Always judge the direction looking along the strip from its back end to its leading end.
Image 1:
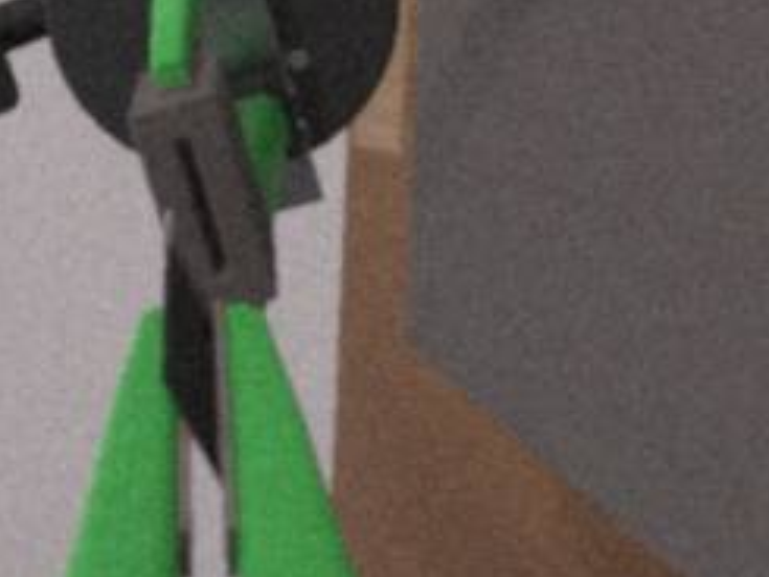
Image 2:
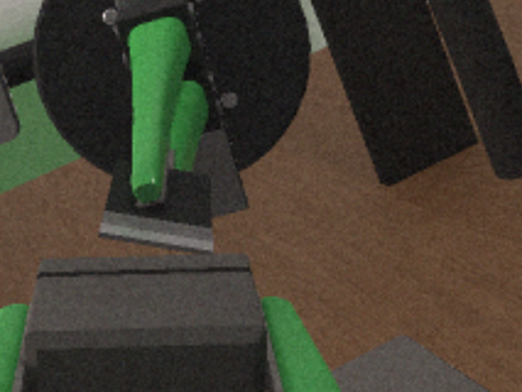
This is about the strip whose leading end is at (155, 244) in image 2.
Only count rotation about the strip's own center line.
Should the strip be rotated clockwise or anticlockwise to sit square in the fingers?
Clockwise
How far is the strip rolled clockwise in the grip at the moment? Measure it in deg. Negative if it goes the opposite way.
-26
